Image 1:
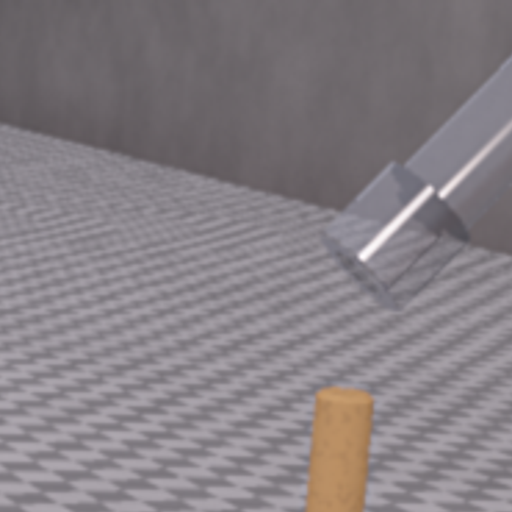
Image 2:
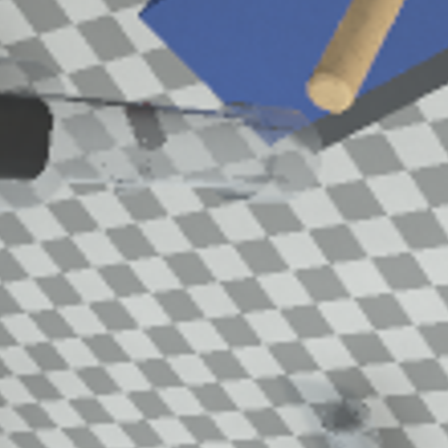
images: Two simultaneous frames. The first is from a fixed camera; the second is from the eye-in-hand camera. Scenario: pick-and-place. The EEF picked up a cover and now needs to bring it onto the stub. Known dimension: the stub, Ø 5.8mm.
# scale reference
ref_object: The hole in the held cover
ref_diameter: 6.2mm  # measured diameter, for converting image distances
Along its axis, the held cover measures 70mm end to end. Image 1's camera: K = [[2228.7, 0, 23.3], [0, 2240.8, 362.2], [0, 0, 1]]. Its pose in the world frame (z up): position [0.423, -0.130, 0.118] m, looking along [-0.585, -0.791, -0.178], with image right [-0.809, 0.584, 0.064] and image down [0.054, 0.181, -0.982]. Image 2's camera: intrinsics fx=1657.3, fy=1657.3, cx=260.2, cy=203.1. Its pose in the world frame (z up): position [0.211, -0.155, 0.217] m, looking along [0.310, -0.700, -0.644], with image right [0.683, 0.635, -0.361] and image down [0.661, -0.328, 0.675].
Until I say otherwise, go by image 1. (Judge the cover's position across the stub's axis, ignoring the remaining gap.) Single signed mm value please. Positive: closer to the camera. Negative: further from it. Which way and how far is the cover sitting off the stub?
-1.4

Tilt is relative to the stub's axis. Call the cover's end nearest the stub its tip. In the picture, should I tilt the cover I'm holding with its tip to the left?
No

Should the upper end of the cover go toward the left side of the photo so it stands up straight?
Yes

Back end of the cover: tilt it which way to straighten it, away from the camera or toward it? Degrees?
Toward the camera, 20°
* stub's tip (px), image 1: (345, 392)
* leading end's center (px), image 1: (358, 274)
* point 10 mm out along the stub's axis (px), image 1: (354, 291)
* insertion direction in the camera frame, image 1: [-0.06, 0.98, 0.18]
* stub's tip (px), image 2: (327, 95)
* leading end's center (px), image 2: (283, 154)
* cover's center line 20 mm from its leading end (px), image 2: (183, 147)
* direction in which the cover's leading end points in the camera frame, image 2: [0.53, 0.01, 0.85]
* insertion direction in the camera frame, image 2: [0.36, -0.67, 0.64]
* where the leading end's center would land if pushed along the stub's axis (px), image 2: (316, 91)
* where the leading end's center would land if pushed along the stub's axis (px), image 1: (348, 389)

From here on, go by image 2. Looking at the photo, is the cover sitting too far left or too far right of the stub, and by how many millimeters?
Too far left, 1.4 mm

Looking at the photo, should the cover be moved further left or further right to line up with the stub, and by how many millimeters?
Further right, 1.4 mm

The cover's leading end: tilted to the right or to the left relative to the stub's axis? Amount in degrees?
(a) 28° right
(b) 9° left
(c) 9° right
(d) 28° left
a

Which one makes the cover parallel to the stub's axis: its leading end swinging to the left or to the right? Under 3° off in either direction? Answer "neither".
left
